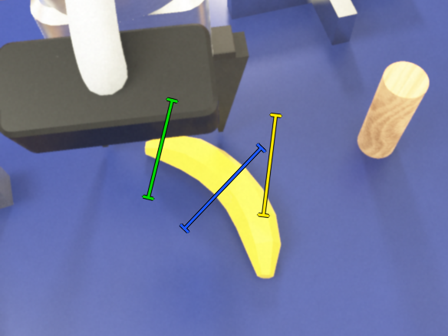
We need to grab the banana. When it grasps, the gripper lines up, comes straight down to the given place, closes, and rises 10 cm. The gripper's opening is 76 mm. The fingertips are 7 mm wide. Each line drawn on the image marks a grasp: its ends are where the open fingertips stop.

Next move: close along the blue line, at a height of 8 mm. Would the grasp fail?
No.
